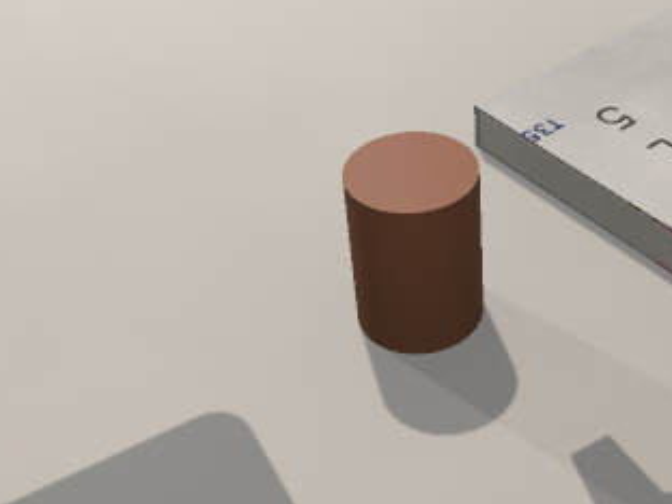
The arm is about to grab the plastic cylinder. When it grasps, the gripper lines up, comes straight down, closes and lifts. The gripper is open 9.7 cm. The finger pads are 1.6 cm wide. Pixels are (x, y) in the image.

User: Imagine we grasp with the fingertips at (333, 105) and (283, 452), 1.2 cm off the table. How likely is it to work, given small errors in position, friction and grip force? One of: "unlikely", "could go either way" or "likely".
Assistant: unlikely
